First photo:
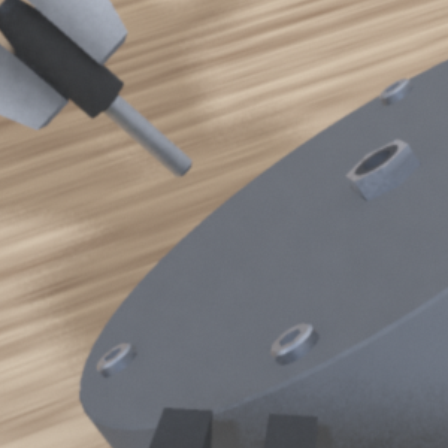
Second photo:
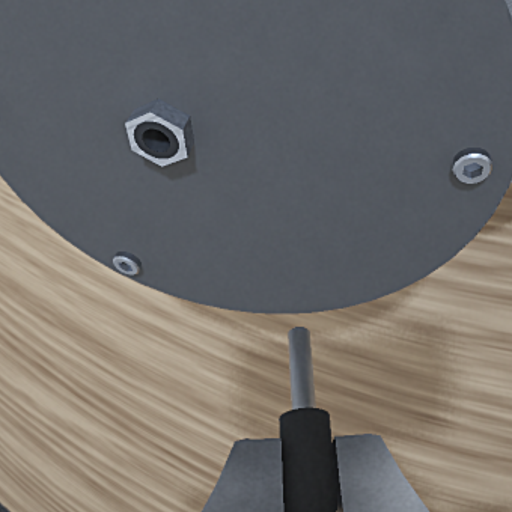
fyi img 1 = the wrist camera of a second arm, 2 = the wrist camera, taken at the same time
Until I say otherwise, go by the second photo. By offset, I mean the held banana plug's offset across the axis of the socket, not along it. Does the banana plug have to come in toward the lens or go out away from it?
in

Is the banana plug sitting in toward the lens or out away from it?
out

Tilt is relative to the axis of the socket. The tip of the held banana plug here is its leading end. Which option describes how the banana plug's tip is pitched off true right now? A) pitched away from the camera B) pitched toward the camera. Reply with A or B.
A

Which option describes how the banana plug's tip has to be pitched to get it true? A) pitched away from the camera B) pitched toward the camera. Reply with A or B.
B

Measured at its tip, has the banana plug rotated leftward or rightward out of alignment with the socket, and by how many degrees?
Leftward, 12.0°

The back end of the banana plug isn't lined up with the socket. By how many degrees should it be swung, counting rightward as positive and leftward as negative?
-12.0°

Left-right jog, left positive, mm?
32.7 mm

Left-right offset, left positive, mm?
-32.7 mm

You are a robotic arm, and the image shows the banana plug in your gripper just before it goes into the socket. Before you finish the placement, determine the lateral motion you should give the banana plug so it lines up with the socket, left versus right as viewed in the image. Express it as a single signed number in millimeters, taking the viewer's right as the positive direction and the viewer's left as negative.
-32.7 mm
